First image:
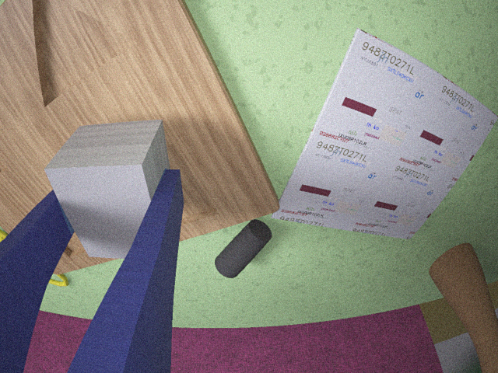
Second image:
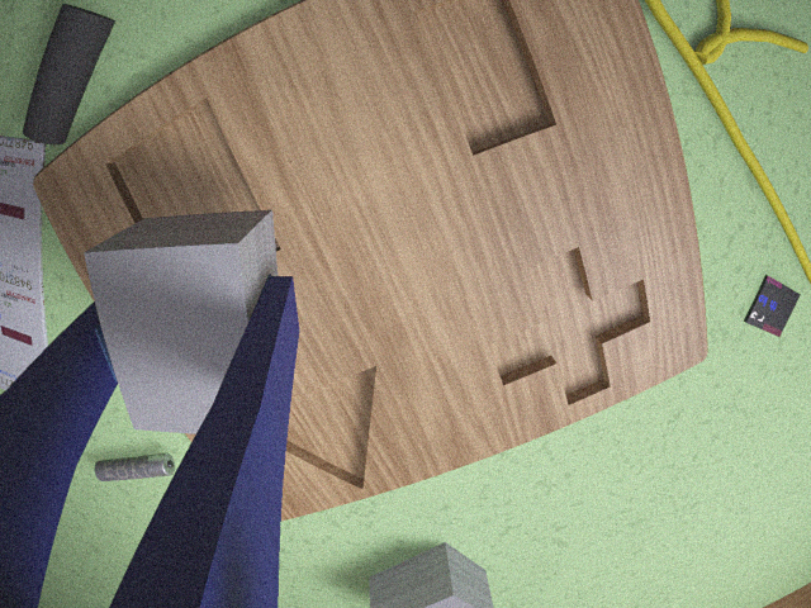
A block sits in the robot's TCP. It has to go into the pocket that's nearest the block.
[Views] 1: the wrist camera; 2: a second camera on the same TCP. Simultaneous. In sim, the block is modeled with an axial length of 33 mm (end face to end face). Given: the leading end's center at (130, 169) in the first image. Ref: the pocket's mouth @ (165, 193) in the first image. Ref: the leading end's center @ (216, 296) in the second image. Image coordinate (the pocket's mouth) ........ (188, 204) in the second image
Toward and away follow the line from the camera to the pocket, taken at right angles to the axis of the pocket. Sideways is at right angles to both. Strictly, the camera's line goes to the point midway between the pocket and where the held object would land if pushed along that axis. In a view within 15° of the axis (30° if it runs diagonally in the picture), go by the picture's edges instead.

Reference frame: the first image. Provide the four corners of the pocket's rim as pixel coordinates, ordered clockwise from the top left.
(110, 172), (172, 142), (219, 213), (161, 232)
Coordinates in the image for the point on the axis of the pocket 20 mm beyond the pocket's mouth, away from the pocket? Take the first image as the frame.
(158, 219)
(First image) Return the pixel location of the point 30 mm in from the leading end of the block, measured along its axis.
(111, 214)
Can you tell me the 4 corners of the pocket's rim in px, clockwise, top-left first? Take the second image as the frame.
(105, 164), (206, 98), (281, 249), (178, 300)
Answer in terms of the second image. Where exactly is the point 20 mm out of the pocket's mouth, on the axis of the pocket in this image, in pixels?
(161, 219)
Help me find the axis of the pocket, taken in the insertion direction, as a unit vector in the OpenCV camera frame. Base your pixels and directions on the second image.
[-0.05, -0.40, 0.91]
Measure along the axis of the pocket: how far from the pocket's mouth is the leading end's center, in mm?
13.0 mm
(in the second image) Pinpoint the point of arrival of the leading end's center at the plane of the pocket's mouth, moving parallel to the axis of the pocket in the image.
(228, 281)
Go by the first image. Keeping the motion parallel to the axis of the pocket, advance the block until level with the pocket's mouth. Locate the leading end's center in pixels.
(137, 155)
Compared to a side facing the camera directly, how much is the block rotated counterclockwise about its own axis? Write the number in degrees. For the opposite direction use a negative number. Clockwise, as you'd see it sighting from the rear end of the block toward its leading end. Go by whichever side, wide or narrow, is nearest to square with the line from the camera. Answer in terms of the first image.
33.6
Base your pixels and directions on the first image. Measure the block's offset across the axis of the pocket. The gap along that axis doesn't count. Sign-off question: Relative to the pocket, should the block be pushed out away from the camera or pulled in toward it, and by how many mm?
Out away from the camera, 18.4 mm
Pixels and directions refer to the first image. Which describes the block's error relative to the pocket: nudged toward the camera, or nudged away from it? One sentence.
It's nudged toward the camera.
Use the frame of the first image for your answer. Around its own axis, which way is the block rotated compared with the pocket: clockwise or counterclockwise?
clockwise
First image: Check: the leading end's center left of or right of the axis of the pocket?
left
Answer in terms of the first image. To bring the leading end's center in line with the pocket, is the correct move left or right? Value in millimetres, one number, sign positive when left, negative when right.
-21.5
